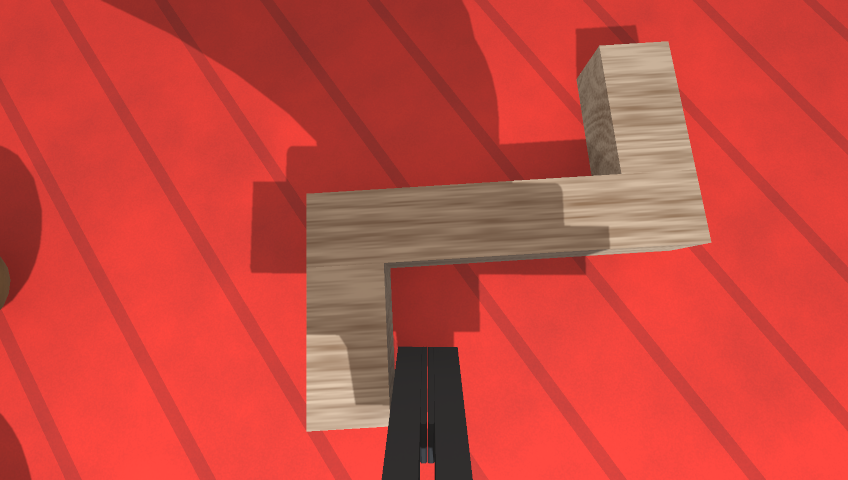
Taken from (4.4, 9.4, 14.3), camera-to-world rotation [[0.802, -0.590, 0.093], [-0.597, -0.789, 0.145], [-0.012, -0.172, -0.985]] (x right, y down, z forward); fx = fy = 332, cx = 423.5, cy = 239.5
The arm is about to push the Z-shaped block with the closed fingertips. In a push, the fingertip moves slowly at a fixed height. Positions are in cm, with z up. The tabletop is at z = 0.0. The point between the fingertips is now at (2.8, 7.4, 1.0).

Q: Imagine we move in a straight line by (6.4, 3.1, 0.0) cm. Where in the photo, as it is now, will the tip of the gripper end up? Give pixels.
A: (506, 205)

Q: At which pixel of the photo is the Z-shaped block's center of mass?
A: (498, 223)

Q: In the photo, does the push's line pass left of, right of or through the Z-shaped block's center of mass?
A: Through it

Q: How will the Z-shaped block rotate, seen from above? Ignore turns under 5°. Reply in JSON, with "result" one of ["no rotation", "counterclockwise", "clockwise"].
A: {"result": "no rotation"}

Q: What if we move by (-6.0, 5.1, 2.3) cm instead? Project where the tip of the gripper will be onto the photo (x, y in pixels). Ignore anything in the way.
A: (182, 361)
